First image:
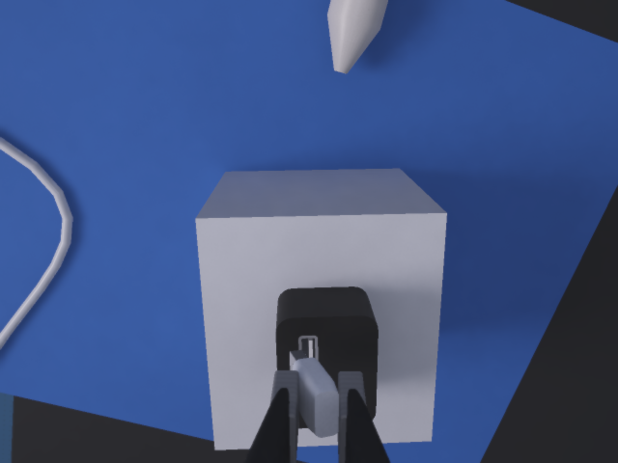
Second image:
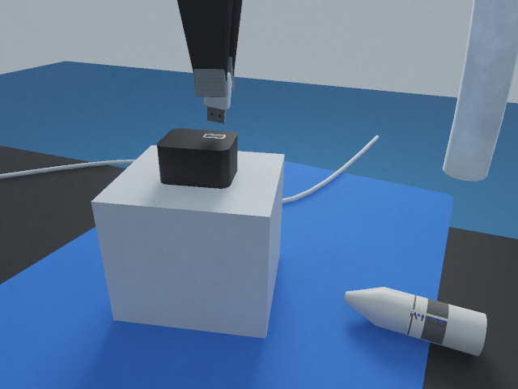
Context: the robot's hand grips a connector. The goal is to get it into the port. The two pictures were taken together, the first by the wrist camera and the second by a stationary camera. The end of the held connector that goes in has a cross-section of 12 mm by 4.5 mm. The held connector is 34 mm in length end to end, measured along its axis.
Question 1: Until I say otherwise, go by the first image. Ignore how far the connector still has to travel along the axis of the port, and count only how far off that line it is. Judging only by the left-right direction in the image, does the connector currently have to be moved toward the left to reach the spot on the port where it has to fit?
No

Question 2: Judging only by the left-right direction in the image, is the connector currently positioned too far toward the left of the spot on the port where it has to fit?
Yes

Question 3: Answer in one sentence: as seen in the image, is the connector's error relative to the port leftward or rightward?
Its error is leftward.

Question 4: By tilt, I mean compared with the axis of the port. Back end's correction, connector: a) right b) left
b

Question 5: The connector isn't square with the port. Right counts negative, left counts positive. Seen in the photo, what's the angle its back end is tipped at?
-15°

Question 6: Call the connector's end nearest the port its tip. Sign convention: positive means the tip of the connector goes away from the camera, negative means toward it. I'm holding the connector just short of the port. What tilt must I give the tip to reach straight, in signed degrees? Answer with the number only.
-8
